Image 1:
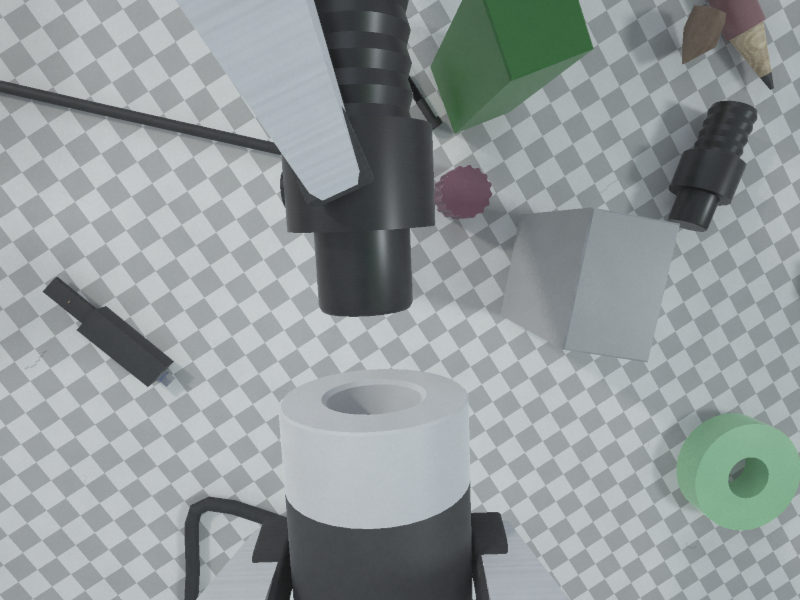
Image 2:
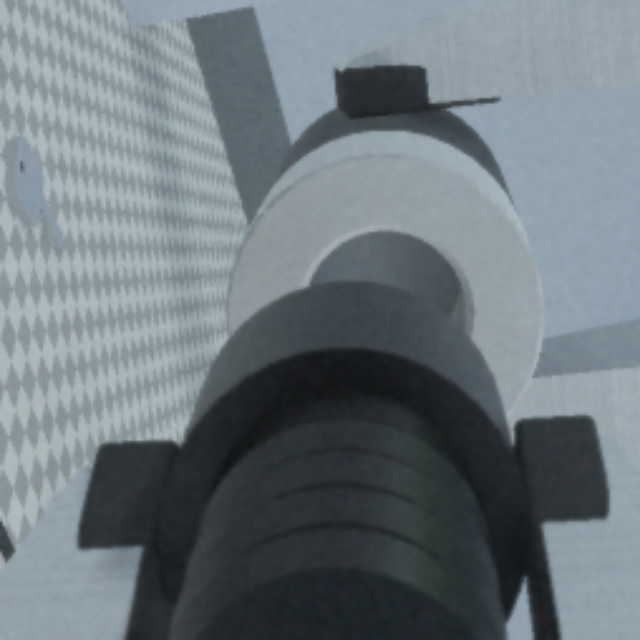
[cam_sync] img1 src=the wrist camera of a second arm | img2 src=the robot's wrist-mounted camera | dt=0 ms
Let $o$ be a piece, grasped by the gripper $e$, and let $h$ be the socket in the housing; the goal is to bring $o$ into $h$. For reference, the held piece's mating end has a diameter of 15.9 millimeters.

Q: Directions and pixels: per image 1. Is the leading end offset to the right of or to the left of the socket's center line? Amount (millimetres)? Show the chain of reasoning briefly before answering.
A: Leading end at (366, 307), socket at (374, 395)
Gap along the axis ≈ 14.6 mm
Pushed straight in, it lands at (370, 390)
Its miss has a component of 3.3 px to the left
Scale that way ≈ 5.85 px/mm
Offset = 3.3 / 5.85 = 0.6 mm
Answer: 0.6 mm left

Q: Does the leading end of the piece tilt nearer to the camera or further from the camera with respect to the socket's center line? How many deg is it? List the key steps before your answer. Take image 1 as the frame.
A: If it were straight, the piece would be seen about 81° from end-on
It's seen about 79° from end-on
Its tail end leans 81 - 79 = 2° nearer to the camera, so its leading end points further from the camera
Answer: 2° further

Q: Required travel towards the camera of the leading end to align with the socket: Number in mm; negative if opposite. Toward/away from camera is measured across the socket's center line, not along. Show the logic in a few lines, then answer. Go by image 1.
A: Image 1: leading end at (366, 307), socket at (374, 395)
Image 2: leading end at (352, 376), socket at (384, 314)
Let g be the gap along the axis, d the offset away from image 1's camera, and s the offset to the right in image 1
s ≈ -0.6 mm
In image 1 it looks 14.7 mm out along the axis: 0.95 g + 0.33 d = 14.7
In image 2 it looks -2.6 mm across the axis (right is positive): -0.98 d - 0.21 s = -2.6
Solving: g = 14.5 mm, d = 2.8 mm
Answer: 2.8
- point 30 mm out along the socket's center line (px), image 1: (365, 215)
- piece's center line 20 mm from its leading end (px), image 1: (359, 186)
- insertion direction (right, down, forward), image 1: [0.04, 0.99, 0.15]
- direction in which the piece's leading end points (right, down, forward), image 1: [0.04, 0.98, 0.17]
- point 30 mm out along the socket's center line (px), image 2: (379, 435)
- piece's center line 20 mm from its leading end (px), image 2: (347, 475)
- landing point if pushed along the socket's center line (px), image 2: (358, 324)
